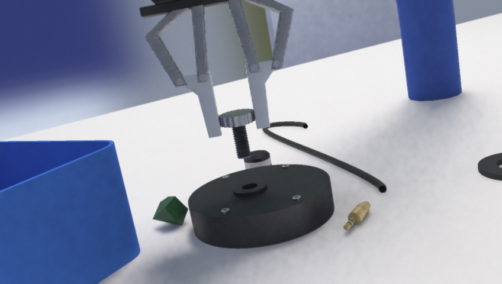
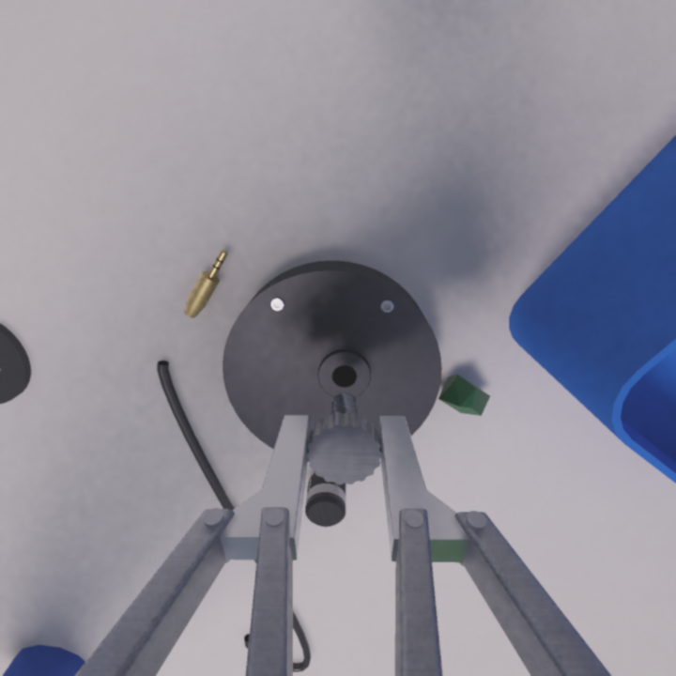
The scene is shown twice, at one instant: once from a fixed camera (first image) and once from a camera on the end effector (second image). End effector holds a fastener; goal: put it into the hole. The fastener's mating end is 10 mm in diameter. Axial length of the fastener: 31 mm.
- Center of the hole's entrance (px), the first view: (249, 186)
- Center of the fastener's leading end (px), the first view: (244, 156)
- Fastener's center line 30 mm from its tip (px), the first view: (236, 114)
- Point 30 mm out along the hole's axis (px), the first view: (241, 145)
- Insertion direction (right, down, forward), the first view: [0.17, 0.95, 0.24]
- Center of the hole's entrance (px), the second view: (344, 376)
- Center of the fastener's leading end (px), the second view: (344, 402)
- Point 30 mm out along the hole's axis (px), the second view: (344, 415)
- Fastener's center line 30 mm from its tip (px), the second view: (344, 453)
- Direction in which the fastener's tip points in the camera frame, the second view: [0.02, -0.39, 0.92]
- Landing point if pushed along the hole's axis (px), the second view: (344, 376)
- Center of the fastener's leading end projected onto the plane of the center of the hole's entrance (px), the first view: (249, 186)
